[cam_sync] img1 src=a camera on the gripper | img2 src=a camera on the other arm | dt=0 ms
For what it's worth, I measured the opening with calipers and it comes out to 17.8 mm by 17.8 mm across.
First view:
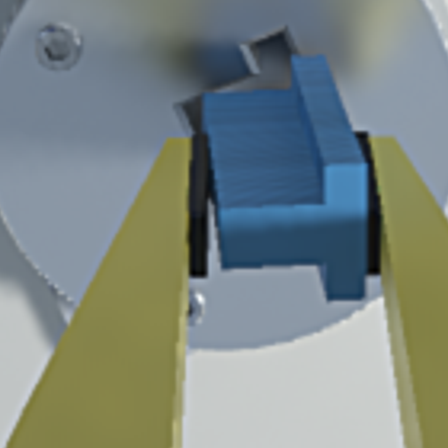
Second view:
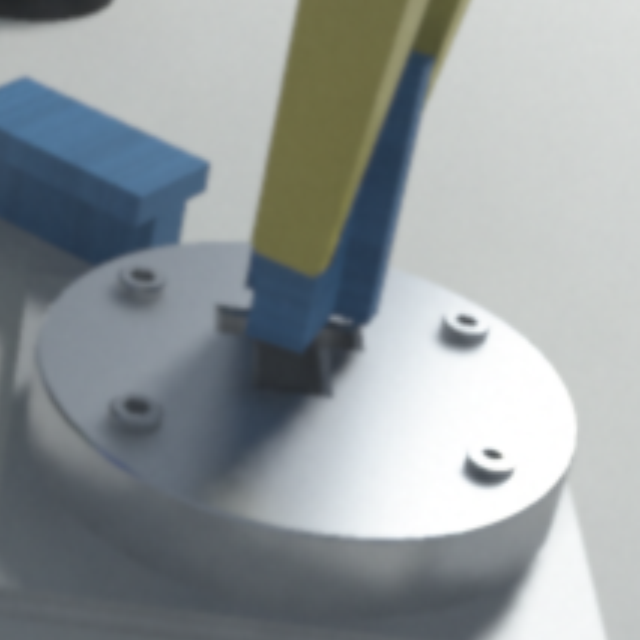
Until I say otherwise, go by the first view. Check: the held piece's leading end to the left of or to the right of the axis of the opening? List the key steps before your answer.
Tip at (264, 115), opening at (249, 110)
Gap along the axis ≈ 3.9 mm
Pushed straight in, it lands at (263, 104)
Its miss has a component of 14.2 px to the right
Scale that way ≈ 6.99 px/mm
Offset = 14.2 / 6.99 = 2.0 mm
So: right
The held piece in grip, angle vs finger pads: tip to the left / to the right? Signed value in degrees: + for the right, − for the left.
-5
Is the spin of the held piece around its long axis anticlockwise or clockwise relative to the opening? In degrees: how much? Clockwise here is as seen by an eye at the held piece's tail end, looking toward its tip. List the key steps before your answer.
Across its tip, its midline runs from (203, 118) to (325, 112)
Matched to the opening, that would run from (208, 139) to (320, 91)
So it's rolled about 22° clockwise
So: clockwise, 22 degrees
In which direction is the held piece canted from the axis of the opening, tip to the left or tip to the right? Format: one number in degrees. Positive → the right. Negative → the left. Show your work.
Tip at (264, 115)
30 mm back along its center line: (288, 214)
If it were straight, that would be at (273, 219)
The difference has a component of 14.8 px to the right
At about 8.28 px/mm, that's 14.8 / 8.28 = 1.8 mm
Its tail end leans asin(1.8 / 30) = 3° that way, so its tip points to the left
So: -3
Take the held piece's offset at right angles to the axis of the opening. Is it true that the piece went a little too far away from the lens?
No
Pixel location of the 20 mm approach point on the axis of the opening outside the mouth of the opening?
(253, 173)
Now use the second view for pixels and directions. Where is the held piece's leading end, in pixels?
(295, 318)
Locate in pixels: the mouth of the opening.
(290, 352)
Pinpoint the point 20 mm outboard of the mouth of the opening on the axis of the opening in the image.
(319, 215)
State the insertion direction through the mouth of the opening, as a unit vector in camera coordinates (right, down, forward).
[-0.15, 0.83, 0.54]
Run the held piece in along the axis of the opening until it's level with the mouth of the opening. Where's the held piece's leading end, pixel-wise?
(290, 343)
